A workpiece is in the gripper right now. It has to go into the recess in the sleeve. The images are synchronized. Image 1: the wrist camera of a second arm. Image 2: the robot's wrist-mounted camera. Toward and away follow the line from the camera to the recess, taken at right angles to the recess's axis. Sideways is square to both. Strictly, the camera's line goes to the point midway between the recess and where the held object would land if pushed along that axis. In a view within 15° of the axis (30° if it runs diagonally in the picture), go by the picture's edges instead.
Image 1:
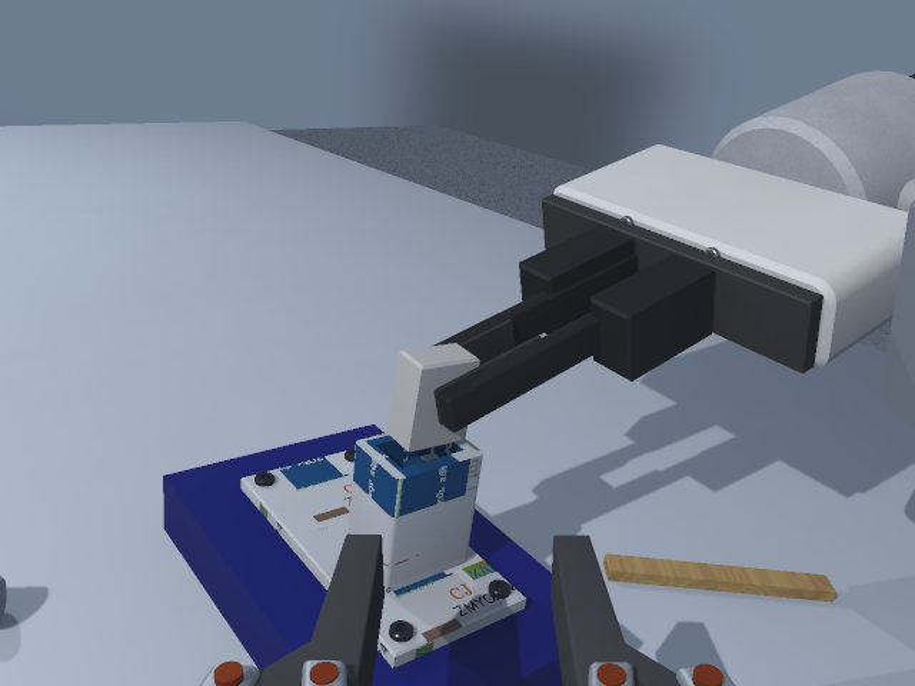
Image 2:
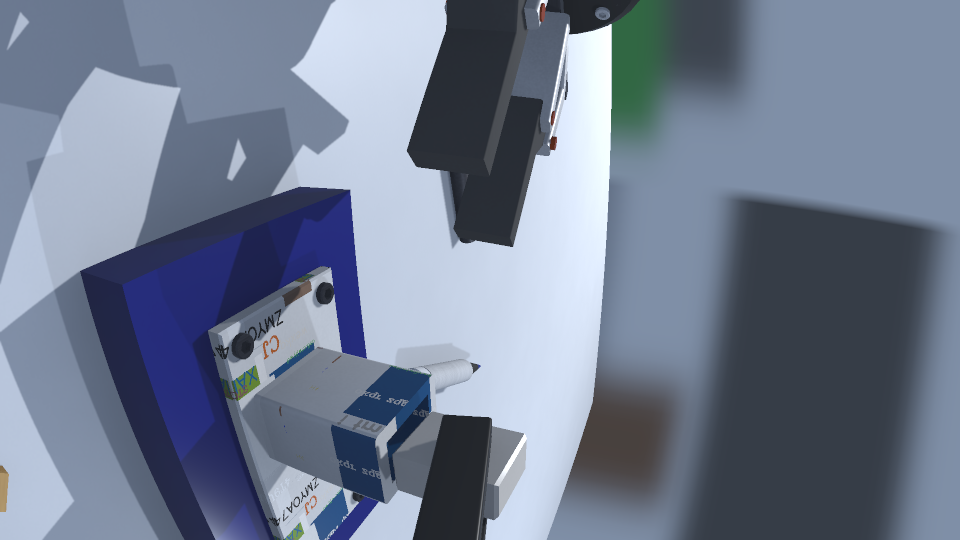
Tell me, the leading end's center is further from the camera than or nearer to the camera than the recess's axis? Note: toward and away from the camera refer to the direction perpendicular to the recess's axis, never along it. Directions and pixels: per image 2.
nearer
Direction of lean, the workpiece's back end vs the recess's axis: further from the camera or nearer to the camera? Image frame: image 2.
nearer
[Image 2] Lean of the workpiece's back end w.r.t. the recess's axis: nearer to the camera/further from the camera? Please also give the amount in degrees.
nearer, 2 degrees
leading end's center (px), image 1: [425, 438]
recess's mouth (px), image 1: [420, 447]
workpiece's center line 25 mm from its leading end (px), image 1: [439, 355]
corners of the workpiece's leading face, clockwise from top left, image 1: [390, 435], [441, 424], [460, 440], [408, 452]
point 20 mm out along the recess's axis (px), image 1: [428, 381]
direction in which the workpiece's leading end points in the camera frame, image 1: [-0.16, 0.91, 0.39]
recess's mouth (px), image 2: [410, 438]
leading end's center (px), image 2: [412, 448]
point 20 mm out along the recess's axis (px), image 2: [487, 459]
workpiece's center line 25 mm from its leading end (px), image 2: [511, 476]
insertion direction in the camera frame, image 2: [-0.93, -0.13, 0.34]
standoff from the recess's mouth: 2 mm
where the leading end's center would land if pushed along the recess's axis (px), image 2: [406, 446]
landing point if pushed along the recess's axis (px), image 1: [425, 443]
